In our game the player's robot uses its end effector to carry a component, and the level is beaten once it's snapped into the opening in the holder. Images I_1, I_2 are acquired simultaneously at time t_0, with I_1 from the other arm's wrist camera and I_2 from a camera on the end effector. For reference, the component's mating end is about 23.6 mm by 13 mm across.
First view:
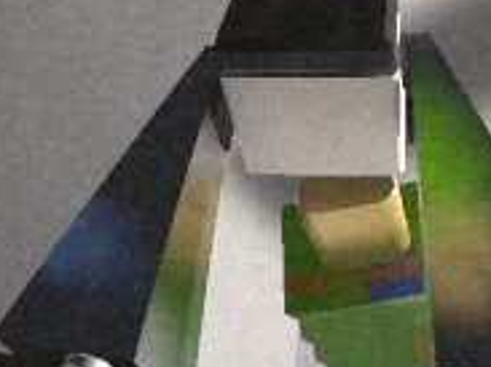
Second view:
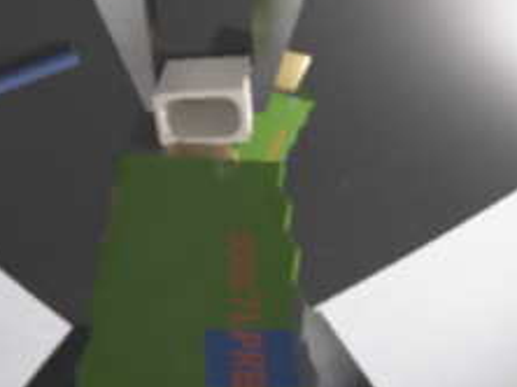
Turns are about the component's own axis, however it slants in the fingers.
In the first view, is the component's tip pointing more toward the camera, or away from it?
toward

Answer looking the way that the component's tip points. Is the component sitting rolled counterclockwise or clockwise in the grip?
clockwise

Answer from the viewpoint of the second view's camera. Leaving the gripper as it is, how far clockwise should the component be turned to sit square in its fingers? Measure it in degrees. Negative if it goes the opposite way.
-9

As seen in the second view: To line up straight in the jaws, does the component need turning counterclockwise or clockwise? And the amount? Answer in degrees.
counterclockwise, 9°

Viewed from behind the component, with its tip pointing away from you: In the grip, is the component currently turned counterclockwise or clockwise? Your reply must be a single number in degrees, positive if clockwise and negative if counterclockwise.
9
